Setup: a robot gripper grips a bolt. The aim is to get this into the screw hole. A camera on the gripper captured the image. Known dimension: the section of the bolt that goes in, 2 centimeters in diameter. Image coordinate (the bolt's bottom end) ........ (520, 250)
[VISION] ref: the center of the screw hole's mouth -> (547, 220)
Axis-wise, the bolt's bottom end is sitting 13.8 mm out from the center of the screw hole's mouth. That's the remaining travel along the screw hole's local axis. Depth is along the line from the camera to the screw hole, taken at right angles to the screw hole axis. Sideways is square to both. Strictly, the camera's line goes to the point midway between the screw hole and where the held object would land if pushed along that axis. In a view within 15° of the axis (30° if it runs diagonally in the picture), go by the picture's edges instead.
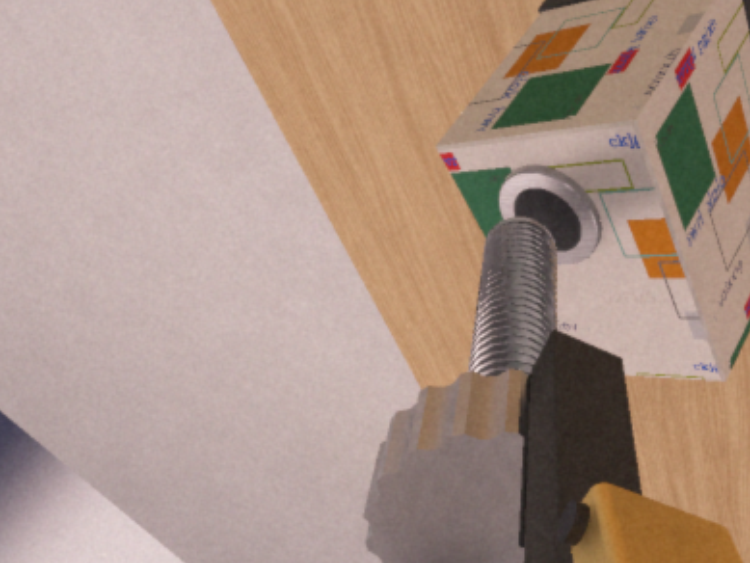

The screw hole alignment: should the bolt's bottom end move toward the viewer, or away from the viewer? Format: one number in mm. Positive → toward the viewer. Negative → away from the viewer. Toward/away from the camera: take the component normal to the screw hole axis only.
0
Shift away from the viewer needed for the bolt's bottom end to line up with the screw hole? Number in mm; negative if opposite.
0
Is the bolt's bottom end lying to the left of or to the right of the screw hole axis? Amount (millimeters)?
1 mm left
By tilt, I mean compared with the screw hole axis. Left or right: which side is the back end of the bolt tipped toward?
Right
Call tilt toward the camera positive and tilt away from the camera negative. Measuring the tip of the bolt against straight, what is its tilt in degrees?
-29°
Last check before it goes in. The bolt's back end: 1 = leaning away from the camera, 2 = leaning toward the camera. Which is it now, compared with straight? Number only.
2
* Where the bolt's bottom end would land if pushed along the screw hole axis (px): (543, 217)
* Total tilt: 32°
